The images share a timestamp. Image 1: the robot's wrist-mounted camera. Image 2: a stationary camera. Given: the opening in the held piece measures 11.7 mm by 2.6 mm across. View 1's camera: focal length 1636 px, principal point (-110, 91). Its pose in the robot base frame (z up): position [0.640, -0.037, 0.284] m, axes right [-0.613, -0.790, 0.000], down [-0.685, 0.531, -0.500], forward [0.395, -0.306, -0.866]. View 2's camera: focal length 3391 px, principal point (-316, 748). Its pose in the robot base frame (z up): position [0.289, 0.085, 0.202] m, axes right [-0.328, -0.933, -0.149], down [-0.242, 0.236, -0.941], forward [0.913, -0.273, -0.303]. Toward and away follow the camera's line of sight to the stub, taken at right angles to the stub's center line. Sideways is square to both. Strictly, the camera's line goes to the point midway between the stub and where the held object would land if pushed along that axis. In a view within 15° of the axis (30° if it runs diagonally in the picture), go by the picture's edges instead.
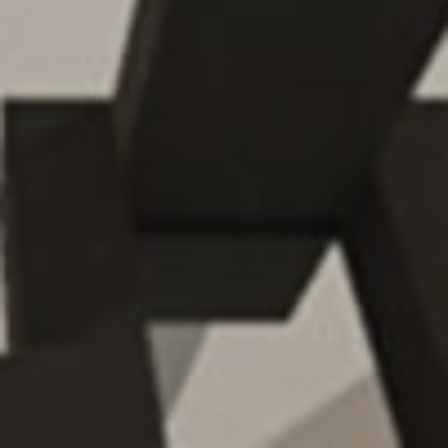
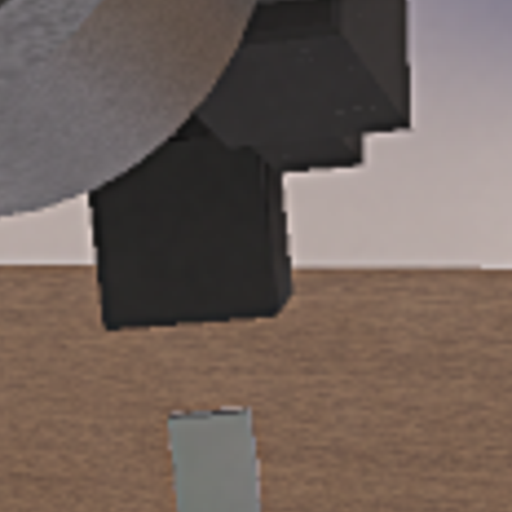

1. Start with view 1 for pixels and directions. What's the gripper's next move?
It's lined up and straight, so guide it straight on.
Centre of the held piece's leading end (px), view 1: (186, 269)
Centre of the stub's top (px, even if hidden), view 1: (169, 312)
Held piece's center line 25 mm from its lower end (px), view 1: (225, 168)
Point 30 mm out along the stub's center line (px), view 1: (211, 203)
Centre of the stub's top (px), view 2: (209, 411)
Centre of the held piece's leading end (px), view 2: (199, 313)
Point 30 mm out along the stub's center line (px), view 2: (185, 181)
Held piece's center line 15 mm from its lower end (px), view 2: (186, 197)
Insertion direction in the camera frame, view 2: [0.15, 0.94, 0.30]
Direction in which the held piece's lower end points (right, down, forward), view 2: [0.15, 0.94, 0.30]
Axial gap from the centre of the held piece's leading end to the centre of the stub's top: 13.0 mm
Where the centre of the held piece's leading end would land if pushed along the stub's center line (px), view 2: (209, 411)
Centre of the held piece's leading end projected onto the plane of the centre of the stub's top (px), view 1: (169, 312)
